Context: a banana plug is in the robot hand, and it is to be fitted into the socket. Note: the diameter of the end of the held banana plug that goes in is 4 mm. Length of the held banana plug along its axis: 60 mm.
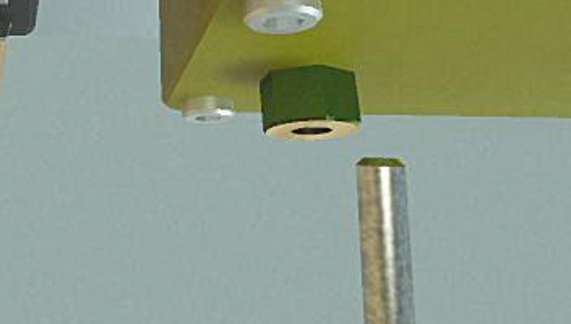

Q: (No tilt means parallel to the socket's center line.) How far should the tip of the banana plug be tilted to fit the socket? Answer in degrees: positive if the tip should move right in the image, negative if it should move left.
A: -4°
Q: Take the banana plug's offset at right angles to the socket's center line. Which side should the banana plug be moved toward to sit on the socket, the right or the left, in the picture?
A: left
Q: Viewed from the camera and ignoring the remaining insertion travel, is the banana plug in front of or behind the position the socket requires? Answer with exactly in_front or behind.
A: in_front
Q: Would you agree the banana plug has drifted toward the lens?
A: Yes
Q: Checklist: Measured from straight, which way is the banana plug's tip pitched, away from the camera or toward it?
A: The tip is pitched 12° toward the camera.
